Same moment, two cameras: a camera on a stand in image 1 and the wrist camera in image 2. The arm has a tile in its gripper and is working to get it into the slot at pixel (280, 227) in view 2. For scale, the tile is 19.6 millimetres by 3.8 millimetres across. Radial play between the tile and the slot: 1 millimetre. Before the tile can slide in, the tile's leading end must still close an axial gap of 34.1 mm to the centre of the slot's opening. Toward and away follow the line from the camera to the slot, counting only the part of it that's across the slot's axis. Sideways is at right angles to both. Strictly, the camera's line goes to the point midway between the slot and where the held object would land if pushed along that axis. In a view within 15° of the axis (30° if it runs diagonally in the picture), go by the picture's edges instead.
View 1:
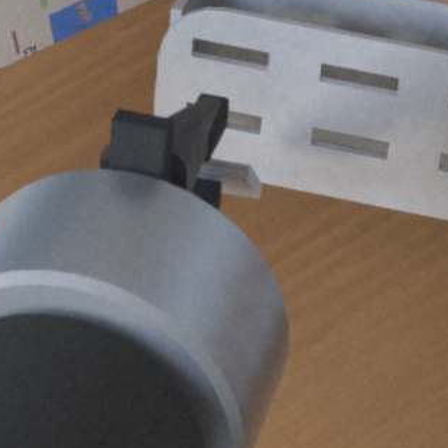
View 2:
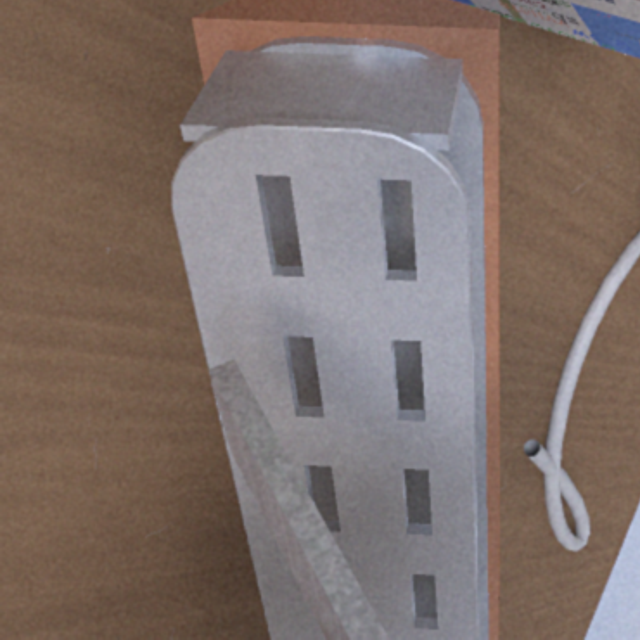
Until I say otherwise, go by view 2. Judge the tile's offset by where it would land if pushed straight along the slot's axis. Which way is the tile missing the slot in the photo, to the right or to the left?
It's missing it to the right.
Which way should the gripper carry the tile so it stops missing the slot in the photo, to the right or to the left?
It should carry it to the left.
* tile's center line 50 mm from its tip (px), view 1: [213, 173]
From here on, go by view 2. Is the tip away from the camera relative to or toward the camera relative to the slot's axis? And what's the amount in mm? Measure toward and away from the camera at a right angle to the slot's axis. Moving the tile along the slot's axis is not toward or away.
away, 7.8 mm
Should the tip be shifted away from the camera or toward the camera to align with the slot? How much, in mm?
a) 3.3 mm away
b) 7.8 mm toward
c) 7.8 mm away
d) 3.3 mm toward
b
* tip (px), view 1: [224, 186]
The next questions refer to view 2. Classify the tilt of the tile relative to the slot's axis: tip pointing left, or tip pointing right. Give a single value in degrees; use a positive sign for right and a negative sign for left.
-34
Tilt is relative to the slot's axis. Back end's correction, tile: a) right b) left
b
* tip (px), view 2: [232, 406]
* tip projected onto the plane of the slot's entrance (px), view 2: [284, 265]
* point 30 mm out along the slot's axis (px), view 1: [197, 171]
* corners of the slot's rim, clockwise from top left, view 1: [186, 102], [262, 117], [260, 134], [184, 119]
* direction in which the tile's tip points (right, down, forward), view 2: [-0.55, -0.57, 0.61]
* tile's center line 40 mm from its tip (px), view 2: [345, 621]
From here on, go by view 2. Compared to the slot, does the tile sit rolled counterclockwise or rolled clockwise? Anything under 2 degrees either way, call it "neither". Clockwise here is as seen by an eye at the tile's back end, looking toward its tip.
neither
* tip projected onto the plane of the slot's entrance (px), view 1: [252, 125]
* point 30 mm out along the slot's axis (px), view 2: [233, 347]
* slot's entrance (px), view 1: [223, 118]
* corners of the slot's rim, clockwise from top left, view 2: [255, 174], [289, 176], [304, 277], [272, 275]
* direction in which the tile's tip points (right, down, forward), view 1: [0.02, 0.04, 1.00]
